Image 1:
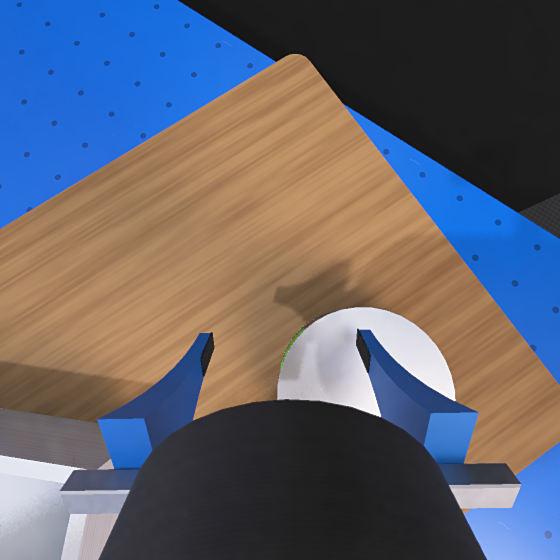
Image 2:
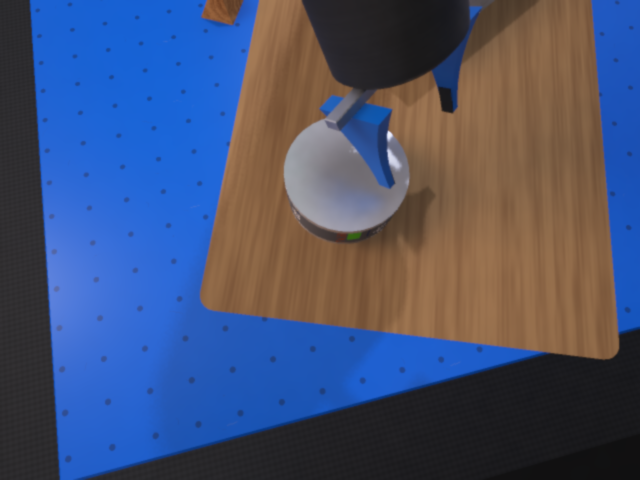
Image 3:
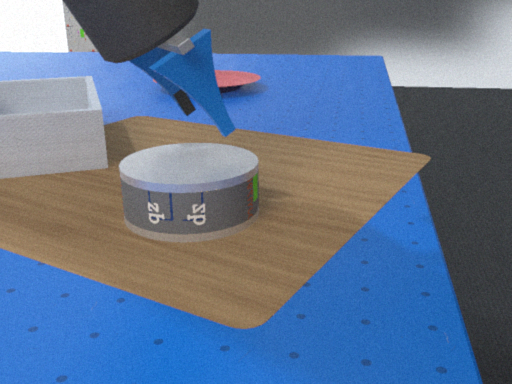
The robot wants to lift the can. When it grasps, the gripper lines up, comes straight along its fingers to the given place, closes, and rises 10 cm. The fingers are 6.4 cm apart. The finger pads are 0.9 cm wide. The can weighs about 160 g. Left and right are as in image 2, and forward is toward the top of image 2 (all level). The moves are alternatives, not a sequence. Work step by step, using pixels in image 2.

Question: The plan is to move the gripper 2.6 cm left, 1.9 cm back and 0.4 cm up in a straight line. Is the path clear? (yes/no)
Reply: Path of the gripper's tip: [419, 146] to [381, 170]
Height above the table: 4.8 cm to 5.3 cm
Nothing is in the way.
Answer: yes

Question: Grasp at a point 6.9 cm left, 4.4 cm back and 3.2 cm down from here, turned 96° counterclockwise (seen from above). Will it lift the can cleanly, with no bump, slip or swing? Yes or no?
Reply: Open fingertips: [276, 201] and [352, 248]
Their height above the table: 1.7 cm
Way in: clear.
The fingers overlap it by 1.3 cm from their tips.
They meet a corner or a slope.
That's too steep for friction to hold.
Answer: No

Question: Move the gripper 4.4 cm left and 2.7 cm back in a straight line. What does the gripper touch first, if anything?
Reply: Path of the gripper's tip: [419, 146] to [353, 185]
Height above the table: 4.8 cm to 4.8 cm
Nothing is in the way.
Answer: Nothing

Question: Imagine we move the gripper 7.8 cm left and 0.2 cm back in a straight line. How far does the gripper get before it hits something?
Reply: Path of the gripper's tip: [419, 146] to [299, 148]
Height above the table: 4.8 cm to 4.8 cm
Nothing is in the way.
Answer: All the way
